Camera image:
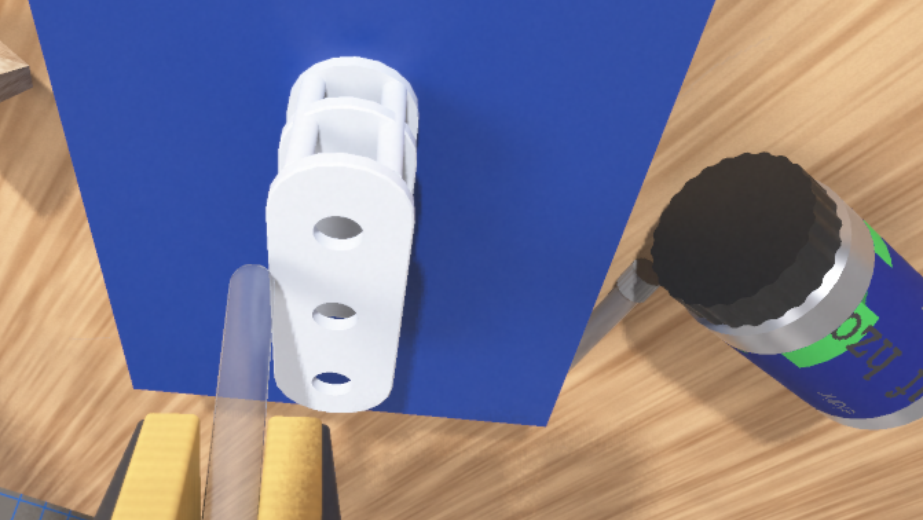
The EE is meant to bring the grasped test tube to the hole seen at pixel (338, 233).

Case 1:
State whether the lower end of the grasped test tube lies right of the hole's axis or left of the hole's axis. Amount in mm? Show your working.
Tip at (254, 268), hole at (338, 233)
Gap along the axis ≈ 1.5 mm
Pushed straight in, it lands at (255, 262)
Its miss has a component of 76.9 px left
Scale that way ≈ 5.26 px/mm
Offset = 76.9 / 5.26 = 14.6 mm
Final answer: 14.6 mm left

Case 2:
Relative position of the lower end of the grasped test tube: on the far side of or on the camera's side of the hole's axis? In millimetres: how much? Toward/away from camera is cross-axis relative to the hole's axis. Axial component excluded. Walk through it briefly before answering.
Tip at (254, 268), hole at (338, 233)
Gap along the axis ≈ 1.5 mm
Pushed straight in, it lands at (255, 262)
Its miss has a component of 42.2 px away from the camera
Scale that way ≈ 3.42 px/mm
Offset = 42.2 / 3.42 = 12.3 mm
Final answer: 12.3 mm to the far side

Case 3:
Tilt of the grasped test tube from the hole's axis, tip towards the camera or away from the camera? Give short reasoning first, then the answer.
Tip at (254, 268)
30 mm back along its center line: (240, 412)
If it were straight, that would be at (224, 405)
The difference has a component of 5.2 px away from the camera
At about 3.02 px/mm, that's 5.2 / 3.02 = 1.7 mm
Its tail end leans asin(1.7 / 30) = 3° that way, so its tip points towards the camera
Final answer: towards

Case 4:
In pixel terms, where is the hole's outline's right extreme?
(363, 237)

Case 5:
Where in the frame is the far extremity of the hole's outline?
(334, 250)

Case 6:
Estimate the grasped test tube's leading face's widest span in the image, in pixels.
21

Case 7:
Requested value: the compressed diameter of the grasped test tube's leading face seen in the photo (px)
12

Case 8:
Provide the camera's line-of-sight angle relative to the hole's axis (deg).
48

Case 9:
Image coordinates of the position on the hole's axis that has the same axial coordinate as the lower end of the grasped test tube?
(337, 239)

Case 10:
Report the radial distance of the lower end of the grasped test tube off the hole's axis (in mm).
19.1
